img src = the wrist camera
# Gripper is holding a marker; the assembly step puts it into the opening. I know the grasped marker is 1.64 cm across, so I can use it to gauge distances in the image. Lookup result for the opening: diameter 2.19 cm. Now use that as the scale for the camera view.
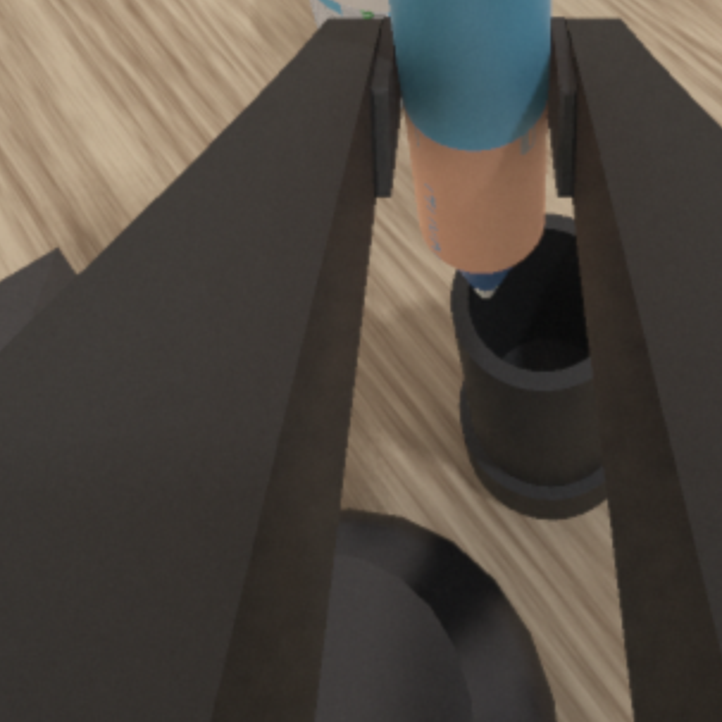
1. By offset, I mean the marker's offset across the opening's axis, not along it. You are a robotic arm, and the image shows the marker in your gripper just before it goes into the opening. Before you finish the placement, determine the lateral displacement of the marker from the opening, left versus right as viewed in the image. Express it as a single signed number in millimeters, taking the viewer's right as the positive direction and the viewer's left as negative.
-8.1 mm

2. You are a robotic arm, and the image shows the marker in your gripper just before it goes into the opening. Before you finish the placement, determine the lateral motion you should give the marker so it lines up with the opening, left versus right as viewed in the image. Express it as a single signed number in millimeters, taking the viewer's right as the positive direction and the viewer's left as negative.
+8.1 mm

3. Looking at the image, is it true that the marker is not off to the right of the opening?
Yes

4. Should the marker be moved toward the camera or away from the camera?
toward the camera

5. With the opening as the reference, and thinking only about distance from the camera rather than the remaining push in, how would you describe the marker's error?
Further from the camera than the target

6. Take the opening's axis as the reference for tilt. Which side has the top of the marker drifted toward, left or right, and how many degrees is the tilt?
Right, 2.1°
